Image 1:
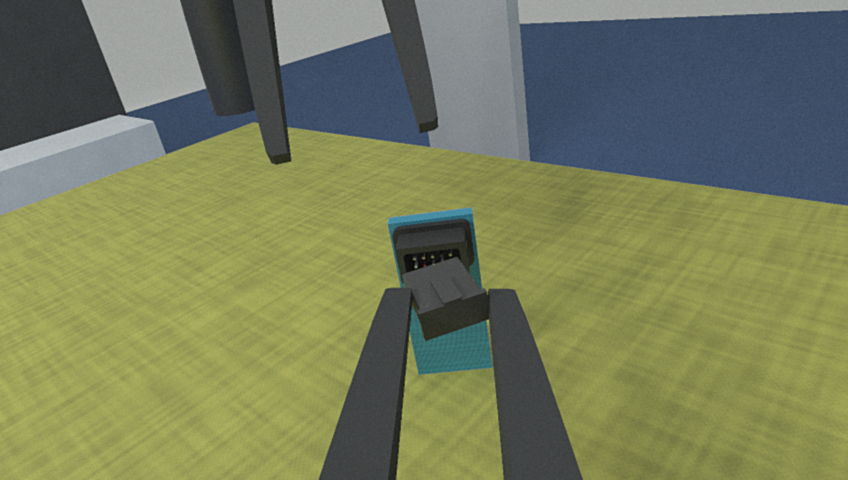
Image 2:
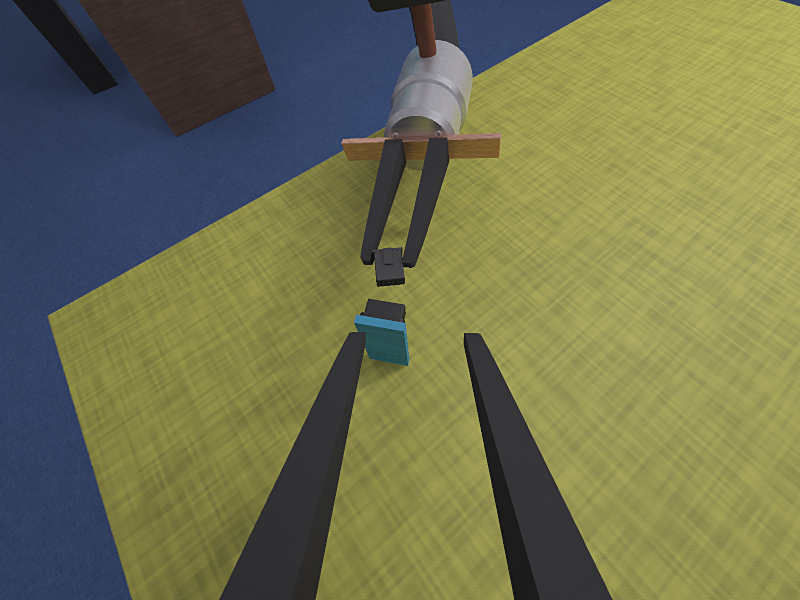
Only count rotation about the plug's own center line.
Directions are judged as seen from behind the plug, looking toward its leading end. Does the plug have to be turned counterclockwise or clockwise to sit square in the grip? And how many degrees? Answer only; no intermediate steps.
11 deg clockwise
